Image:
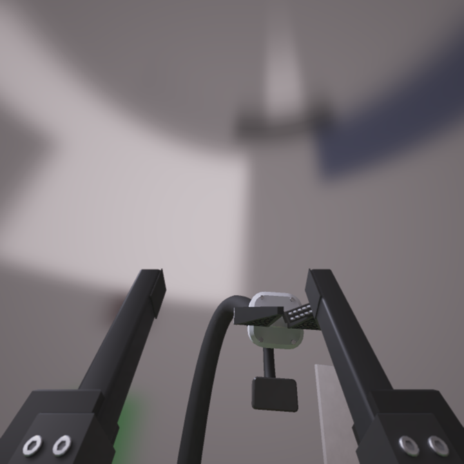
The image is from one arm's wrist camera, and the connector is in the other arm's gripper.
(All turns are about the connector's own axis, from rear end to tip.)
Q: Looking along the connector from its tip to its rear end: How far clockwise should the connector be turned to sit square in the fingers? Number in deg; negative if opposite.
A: 23

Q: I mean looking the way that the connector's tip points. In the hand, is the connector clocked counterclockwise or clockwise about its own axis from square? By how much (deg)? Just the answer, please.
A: 23° clockwise
